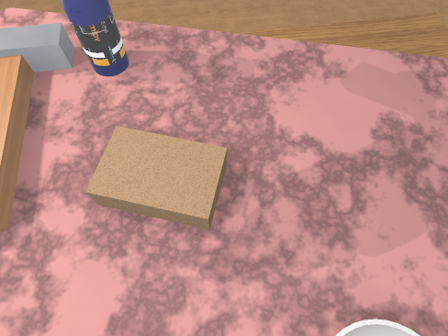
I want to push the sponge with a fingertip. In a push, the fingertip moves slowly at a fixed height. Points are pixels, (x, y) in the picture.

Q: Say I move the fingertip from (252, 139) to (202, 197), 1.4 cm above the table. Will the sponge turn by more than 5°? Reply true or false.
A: true
